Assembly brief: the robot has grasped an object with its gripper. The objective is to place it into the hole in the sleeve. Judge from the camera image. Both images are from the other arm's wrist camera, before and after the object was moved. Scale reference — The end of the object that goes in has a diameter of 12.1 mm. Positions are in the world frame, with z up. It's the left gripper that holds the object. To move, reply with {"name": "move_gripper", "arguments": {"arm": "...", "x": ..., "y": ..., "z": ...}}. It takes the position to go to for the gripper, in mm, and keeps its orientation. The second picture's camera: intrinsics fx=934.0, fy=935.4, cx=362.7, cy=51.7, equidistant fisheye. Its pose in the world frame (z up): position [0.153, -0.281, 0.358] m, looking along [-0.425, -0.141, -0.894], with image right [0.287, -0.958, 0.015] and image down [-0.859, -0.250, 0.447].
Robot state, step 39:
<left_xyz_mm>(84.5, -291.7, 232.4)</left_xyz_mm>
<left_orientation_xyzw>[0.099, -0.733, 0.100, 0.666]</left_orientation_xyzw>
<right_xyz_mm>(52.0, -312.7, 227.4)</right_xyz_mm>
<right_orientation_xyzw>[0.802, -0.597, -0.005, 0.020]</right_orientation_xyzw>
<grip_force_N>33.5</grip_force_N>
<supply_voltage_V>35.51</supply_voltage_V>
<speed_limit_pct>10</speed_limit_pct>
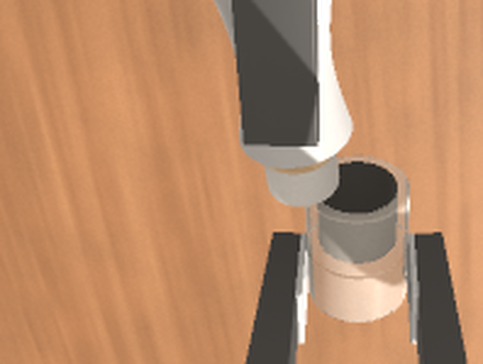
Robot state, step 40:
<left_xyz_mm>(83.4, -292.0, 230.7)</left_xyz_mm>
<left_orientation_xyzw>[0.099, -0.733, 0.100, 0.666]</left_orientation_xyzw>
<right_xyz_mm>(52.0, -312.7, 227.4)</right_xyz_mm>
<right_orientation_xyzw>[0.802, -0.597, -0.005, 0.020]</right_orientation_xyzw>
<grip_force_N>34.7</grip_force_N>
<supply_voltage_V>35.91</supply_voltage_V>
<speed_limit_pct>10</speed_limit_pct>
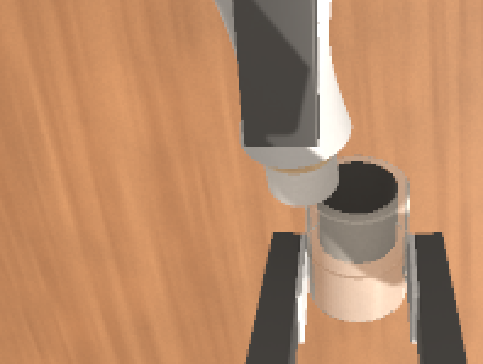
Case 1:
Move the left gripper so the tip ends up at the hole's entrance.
{"name": "move_gripper", "arguments": {"arm": "left", "x": 85.3, "y": -300.8, "z": 230.9}}

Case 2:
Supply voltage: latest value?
35.91 V

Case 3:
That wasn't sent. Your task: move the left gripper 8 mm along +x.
{"name": "move_gripper", "arguments": {"arm": "left", "x": 91.4, "y": -292.0, "z": 230.7}}
